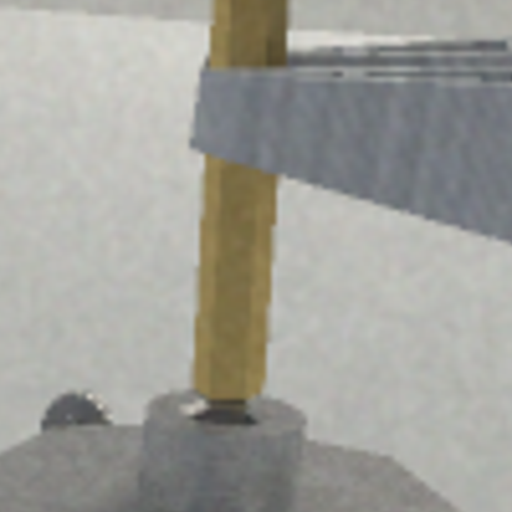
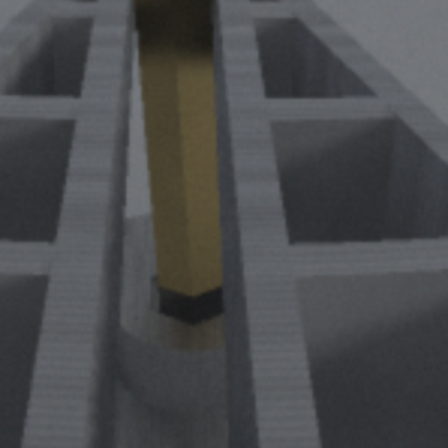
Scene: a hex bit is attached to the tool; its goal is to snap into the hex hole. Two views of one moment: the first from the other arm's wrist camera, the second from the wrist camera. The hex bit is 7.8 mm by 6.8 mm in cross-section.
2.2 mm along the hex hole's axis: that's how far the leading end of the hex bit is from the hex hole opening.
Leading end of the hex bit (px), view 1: [227, 392]
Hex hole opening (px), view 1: [225, 412]
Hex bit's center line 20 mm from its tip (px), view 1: [238, 210]
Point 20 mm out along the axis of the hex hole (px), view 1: [246, 230]
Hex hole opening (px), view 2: [193, 292]
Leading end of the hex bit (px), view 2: [192, 276]
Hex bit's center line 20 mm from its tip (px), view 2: [180, 110]
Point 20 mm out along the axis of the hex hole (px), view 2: [189, 135]
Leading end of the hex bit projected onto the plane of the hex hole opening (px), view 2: [193, 292]
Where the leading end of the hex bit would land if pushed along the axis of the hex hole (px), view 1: [225, 412]

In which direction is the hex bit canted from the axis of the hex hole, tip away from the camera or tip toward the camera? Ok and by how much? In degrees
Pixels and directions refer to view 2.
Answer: Toward, 3 degrees

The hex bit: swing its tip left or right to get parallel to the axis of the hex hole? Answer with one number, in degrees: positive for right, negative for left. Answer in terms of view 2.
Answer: -2

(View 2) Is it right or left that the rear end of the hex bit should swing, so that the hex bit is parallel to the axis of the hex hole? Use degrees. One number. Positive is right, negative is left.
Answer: 2

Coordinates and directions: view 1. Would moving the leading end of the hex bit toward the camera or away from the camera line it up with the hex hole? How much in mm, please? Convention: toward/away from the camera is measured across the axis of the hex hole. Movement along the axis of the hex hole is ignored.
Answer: 0.0 mm

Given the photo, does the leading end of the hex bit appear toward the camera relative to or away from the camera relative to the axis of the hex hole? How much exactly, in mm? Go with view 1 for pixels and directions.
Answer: 0.0 mm
